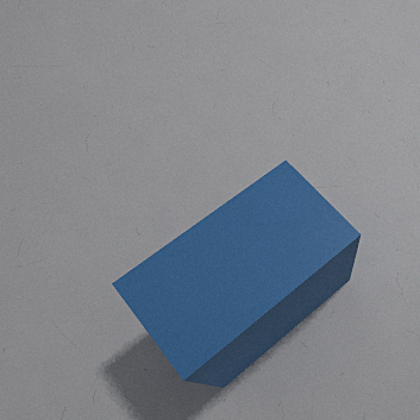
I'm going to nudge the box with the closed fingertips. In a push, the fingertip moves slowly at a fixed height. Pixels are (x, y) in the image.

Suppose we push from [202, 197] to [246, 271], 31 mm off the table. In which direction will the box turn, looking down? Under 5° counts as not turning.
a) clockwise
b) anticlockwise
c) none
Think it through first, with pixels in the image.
In the image, it goes mostly down.
The center of mass is at [252, 281].
The push's line passes through the center of mass.
Pushing down, through the center of mass, slides it with almost no turn.
Answer: c
